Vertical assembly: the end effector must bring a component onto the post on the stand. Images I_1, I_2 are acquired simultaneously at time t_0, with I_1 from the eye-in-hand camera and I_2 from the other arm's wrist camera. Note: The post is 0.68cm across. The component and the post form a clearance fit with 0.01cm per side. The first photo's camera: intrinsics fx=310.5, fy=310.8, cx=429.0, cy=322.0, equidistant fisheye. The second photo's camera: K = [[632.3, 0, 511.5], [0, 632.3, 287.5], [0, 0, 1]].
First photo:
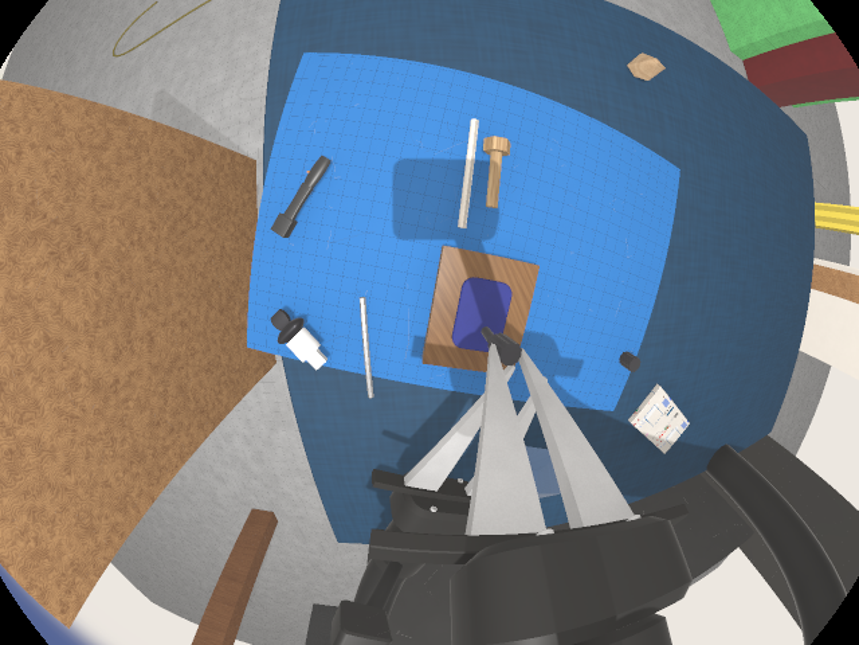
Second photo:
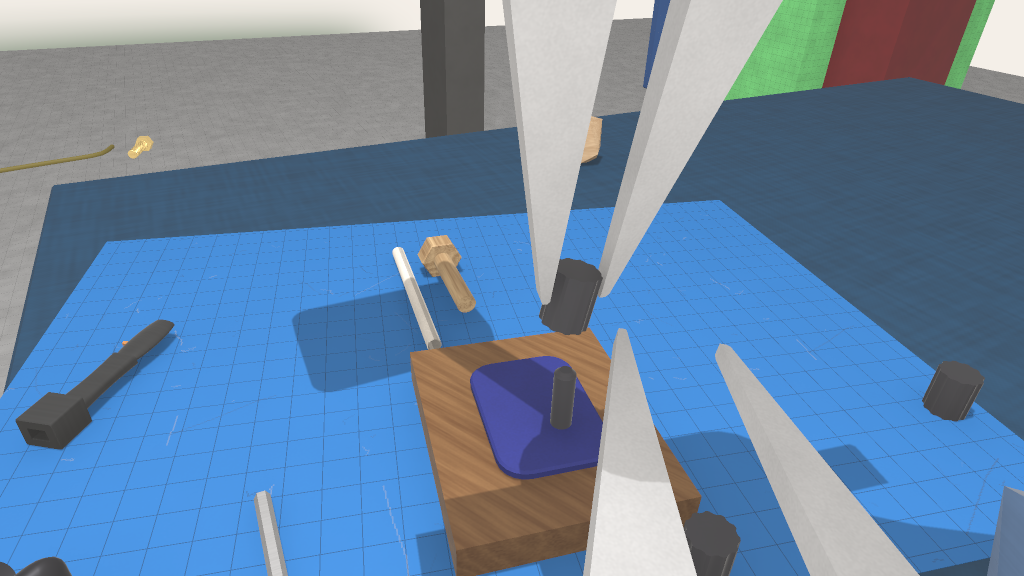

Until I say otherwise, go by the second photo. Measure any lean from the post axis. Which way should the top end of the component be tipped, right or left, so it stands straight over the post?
It should be tipped left.

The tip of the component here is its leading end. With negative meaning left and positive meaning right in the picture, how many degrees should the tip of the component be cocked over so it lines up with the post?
10°

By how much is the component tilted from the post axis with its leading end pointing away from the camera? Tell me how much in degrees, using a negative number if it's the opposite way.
-5

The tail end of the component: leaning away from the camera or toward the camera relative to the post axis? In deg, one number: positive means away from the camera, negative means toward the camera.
5

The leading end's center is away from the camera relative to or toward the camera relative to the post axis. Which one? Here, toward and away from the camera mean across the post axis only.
Away

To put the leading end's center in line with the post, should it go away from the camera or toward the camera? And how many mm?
Toward, 3 mm
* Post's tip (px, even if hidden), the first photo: [492, 340]
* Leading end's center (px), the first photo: [498, 343]
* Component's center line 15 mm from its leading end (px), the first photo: [509, 353]
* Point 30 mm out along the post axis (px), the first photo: [505, 358]
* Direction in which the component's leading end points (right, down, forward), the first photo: [-0.24, -0.29, 0.93]
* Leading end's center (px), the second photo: [563, 321]
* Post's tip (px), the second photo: [565, 369]
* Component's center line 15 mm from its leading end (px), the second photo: [576, 276]
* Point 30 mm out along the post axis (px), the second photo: [574, 283]
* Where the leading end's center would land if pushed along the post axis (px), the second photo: [559, 363]
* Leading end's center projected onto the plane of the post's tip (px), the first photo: [492, 336]

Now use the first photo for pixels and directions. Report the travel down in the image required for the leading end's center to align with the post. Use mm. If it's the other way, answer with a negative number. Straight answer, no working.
3
